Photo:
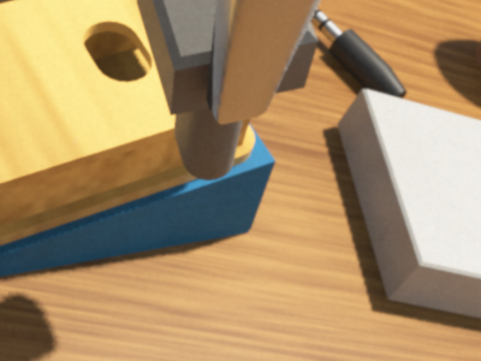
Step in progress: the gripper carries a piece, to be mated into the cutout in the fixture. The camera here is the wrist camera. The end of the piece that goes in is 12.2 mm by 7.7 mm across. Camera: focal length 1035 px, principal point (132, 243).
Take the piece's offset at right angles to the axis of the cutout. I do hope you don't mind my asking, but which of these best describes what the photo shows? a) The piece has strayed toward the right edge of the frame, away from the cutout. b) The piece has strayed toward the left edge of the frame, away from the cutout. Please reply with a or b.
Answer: a
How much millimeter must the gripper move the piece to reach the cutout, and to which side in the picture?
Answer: 16 mm to the left
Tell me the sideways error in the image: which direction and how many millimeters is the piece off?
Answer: Right, 16 mm
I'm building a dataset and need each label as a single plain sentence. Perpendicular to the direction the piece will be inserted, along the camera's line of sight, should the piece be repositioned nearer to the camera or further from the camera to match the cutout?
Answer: It should be repositioned further from the camera.
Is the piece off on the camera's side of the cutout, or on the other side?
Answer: the camera's side
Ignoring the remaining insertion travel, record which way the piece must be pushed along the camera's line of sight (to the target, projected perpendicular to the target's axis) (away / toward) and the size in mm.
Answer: Away, 20 mm
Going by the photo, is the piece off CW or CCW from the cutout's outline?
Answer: It's off 12° CW.
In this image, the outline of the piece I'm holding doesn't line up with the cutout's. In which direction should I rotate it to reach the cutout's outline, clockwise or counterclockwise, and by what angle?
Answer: Counterclockwise, 12°.
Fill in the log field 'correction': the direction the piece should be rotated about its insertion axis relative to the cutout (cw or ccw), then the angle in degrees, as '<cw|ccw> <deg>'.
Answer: ccw 12
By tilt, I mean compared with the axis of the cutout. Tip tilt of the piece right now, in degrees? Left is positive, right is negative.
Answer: -4°
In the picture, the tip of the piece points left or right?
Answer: right
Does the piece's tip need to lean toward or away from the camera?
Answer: It needs to lean toward the camera.
